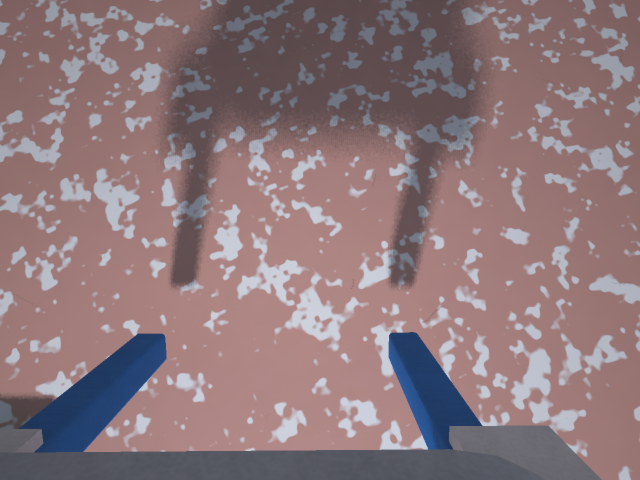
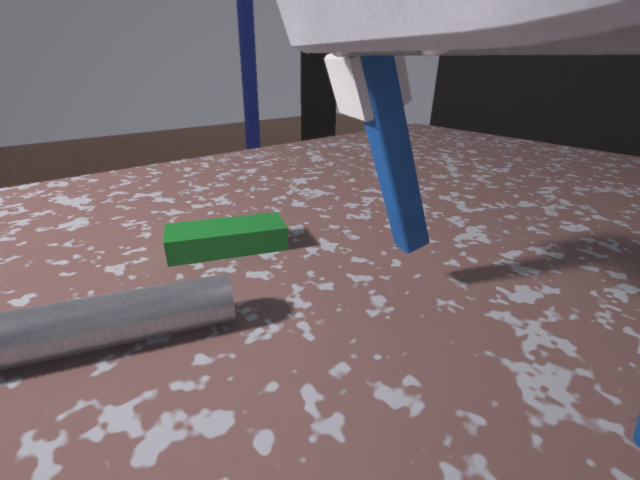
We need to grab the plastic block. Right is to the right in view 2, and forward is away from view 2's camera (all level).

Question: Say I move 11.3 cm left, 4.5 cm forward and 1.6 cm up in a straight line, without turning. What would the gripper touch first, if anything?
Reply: Nothing
